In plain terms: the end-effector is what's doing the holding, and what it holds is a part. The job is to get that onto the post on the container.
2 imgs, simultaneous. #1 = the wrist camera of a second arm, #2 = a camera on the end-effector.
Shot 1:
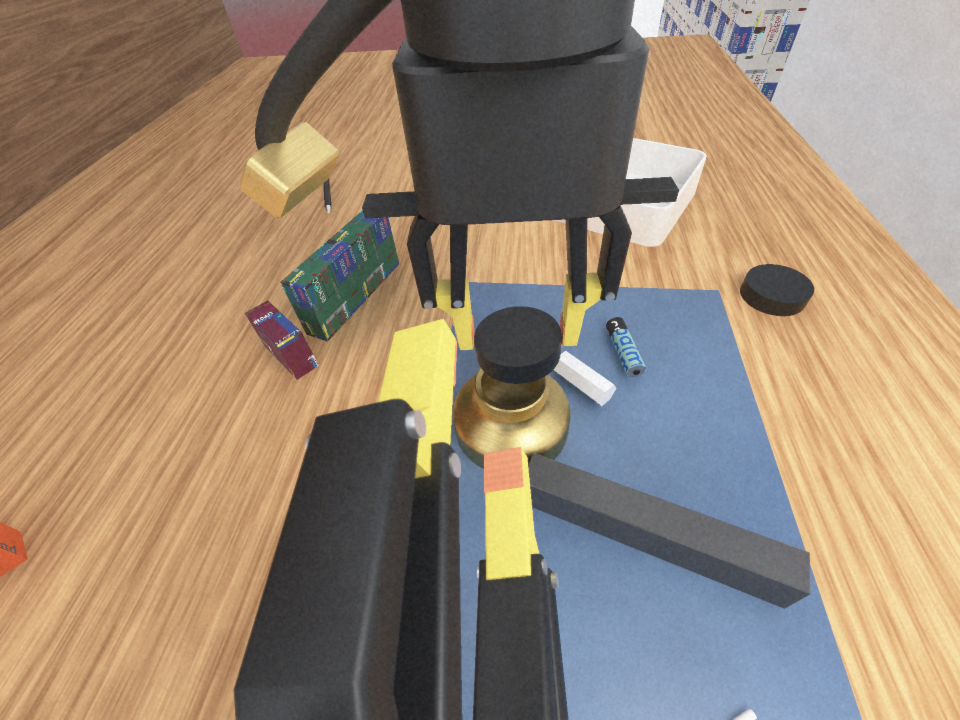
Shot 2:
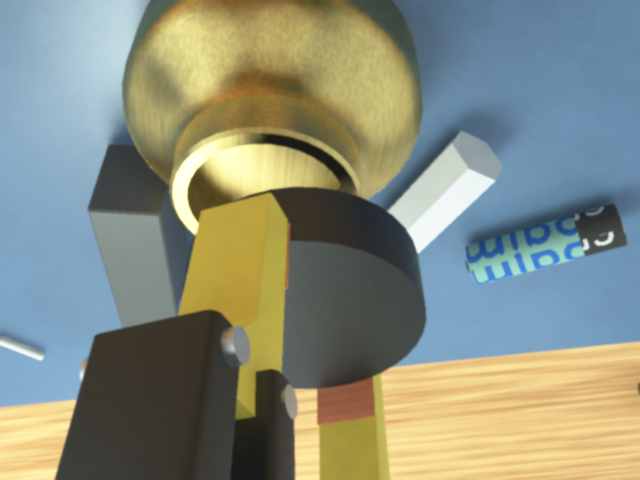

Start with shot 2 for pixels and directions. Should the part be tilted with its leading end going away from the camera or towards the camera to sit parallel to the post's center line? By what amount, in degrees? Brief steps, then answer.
Leading end at [303, 270]
10 mm back along its center line: [302, 308]
If it were straight, that would be at [302, 309]
The difference has a component of 1.6 px towards the camera
At about 2.75 px/mm, that's 1.6 / 2.75 = 0.6 mm
Its rear end leans asin(0.6 / 10) = 3° that way, so its leading end points away from the camera
So: Towards, 3°
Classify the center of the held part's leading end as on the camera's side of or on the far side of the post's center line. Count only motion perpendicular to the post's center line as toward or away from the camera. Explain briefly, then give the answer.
Shot 2: leading end at [303, 270], post at [266, 203]
Shot 1: leading end at [518, 352], post at [510, 381]
Let g be the gap along the axis, d the offset away from shot 2's camera, and s the offset to the right in shot 2
s ≈ 9.1 mm
In shot 2 it looks 13.7 mm out along the axis: 0.73 g + 0.68 d - 0.03 s = 13.7
In shot 1 it looks 5.0 mm across the axis (right is positive): 0.92 d + 0.4 s = 5.0
Solving: g = 17.8 mm, d = 1.5 mm
So: Far side
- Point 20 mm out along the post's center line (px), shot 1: [510, 359]
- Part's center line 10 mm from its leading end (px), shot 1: [517, 340]
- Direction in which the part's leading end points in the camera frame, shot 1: [0.11, 0.68, 0.72]
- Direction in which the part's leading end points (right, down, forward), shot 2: [0.00, -0.73, 0.69]
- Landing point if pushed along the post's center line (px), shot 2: [305, 210]
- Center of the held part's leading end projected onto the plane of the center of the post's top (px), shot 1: [518, 371]
